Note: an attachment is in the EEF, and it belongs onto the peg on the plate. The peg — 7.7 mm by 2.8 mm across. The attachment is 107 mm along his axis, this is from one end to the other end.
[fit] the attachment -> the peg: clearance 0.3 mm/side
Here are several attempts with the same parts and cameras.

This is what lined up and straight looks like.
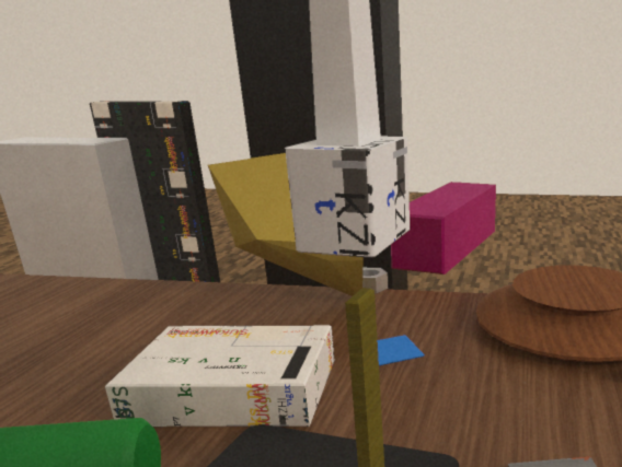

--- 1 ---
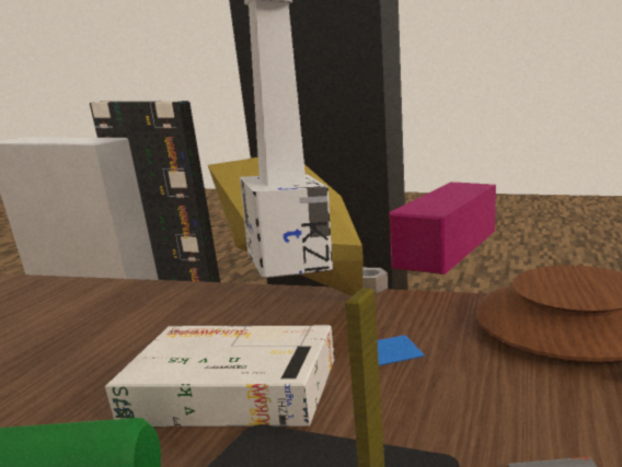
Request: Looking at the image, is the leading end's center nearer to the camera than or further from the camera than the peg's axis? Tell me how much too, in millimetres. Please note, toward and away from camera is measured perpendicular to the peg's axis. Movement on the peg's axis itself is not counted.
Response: further, 22.5 mm
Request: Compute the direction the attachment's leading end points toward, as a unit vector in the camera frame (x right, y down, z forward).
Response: [-0.02, 0.92, 0.39]

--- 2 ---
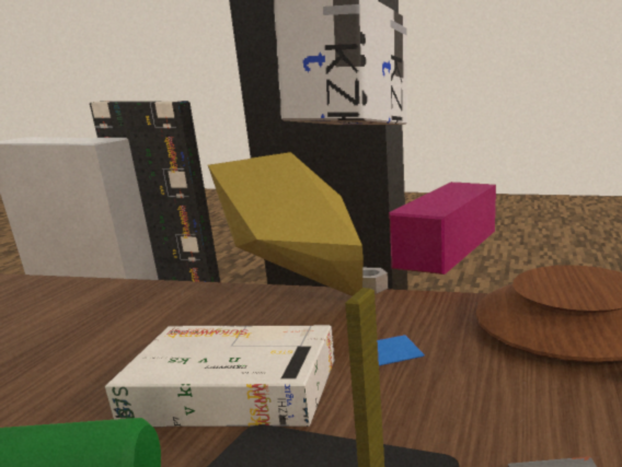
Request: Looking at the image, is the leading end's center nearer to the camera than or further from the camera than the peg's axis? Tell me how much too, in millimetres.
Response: further, 0.1 mm
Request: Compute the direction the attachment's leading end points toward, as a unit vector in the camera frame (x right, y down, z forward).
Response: [-0.01, 0.95, 0.30]

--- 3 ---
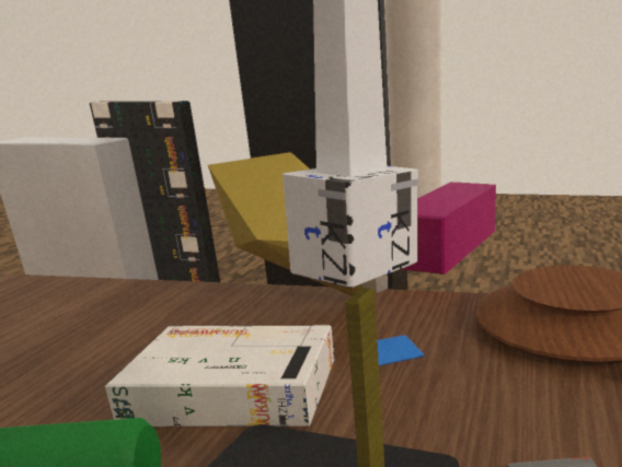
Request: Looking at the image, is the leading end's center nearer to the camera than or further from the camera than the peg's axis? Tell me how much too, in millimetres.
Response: nearer, 1.6 mm
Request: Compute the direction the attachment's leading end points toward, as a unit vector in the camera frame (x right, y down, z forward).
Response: [-0.02, 0.92, 0.38]

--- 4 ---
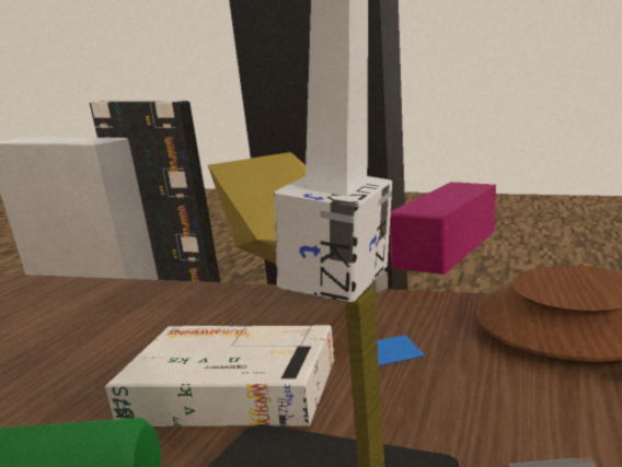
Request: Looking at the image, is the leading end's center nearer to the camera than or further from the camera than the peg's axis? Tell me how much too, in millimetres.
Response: further, 1.7 mm
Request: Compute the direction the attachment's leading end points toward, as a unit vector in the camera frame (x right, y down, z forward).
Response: [-0.10, 0.88, 0.47]

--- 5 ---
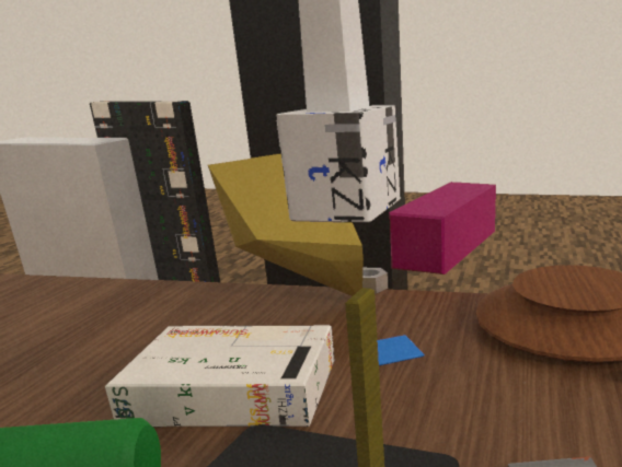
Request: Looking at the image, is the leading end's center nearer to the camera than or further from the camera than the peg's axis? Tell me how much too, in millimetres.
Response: further, 2.4 mm
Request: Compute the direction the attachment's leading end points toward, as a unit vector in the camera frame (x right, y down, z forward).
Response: [0.03, 0.92, 0.40]
